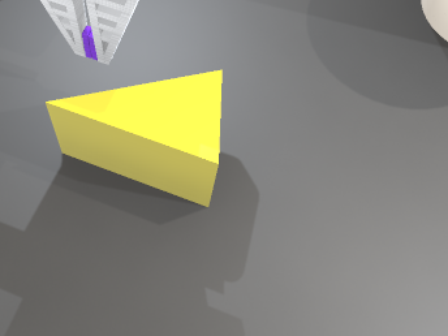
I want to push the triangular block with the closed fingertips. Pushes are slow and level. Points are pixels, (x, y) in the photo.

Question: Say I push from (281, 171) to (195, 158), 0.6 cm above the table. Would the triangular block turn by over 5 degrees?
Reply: No.
